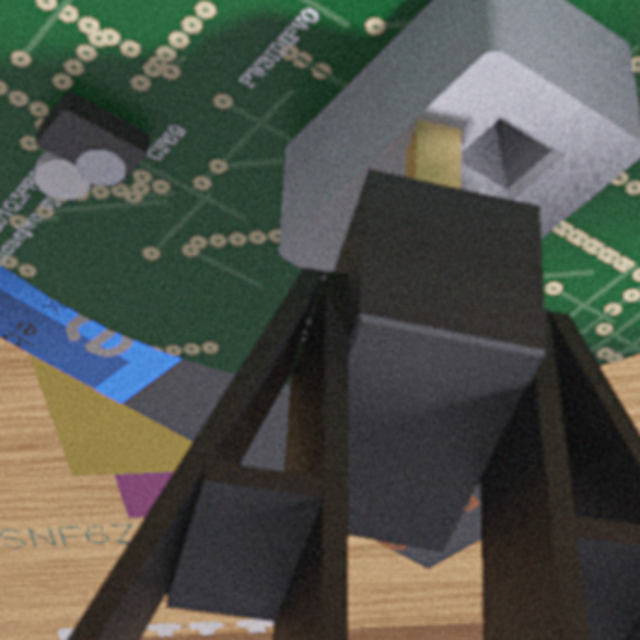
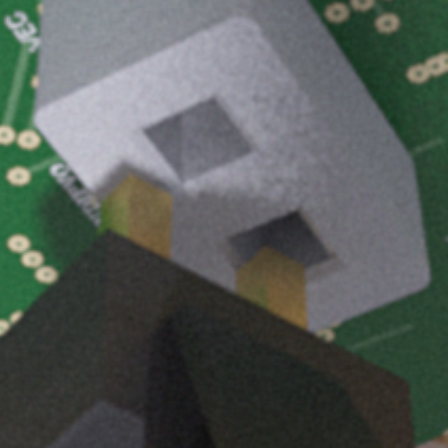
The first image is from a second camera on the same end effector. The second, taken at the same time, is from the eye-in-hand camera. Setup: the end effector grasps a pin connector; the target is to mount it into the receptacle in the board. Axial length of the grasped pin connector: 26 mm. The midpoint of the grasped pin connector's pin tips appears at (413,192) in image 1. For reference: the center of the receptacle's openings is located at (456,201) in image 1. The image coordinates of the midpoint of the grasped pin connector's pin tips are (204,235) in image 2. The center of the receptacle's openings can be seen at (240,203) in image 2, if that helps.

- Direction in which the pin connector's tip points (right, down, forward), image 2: [0.00, -0.75, 0.66]
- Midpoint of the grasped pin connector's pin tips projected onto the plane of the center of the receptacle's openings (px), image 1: (413,190)

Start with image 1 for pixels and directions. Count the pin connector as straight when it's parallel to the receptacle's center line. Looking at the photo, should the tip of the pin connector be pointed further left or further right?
It should be pointed further left.
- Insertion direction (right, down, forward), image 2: [-0.01, -0.73, 0.69]
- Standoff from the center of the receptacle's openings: 0.2 mm
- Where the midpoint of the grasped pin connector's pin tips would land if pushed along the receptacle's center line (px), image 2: (204,232)
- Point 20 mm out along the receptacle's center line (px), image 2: (251,417)

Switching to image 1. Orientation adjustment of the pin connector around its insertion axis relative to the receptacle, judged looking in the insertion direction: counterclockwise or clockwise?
clockwise

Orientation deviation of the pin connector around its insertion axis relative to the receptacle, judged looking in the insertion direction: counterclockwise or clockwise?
counterclockwise
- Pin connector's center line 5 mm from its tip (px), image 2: (204,286)

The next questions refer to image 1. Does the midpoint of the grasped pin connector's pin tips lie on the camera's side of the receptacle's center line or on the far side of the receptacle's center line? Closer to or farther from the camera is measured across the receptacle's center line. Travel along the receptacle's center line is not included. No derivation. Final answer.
Camera's side

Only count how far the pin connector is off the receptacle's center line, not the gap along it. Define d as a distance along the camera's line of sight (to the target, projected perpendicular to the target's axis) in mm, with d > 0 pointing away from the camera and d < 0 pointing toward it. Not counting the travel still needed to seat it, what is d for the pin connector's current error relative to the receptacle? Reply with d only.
-1.5
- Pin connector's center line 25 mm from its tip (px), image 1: (405,432)

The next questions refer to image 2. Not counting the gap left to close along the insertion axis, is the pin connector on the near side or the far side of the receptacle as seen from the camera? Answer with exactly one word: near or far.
far

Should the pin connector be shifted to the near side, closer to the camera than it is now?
Yes

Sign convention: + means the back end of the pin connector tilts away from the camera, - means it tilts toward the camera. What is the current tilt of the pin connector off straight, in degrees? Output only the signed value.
+2

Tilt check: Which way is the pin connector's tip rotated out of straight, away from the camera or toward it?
The tip is rotated 2° toward the camera.
